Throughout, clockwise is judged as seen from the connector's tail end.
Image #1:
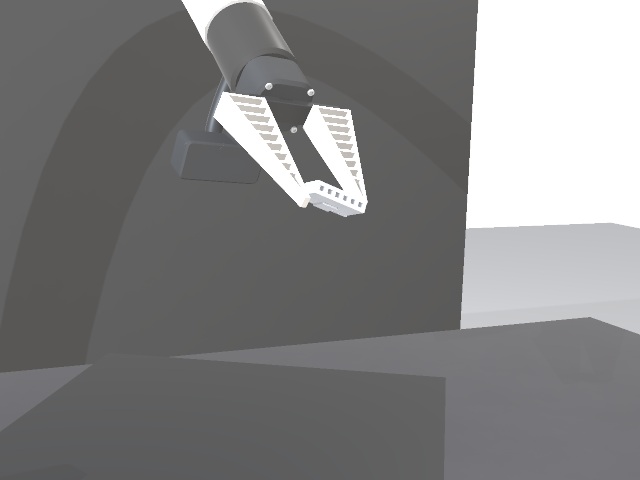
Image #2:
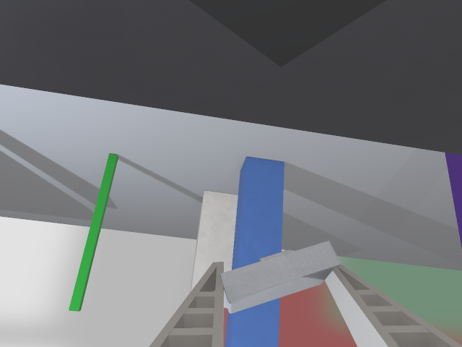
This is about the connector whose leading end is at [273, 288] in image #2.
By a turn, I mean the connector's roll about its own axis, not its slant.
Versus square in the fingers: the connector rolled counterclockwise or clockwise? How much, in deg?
16.5° counterclockwise
